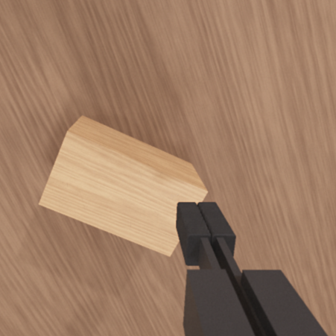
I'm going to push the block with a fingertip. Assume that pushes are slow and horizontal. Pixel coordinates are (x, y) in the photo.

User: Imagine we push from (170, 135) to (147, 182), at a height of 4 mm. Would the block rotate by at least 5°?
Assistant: Yes

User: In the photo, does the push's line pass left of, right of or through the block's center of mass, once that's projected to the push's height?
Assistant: Right of it
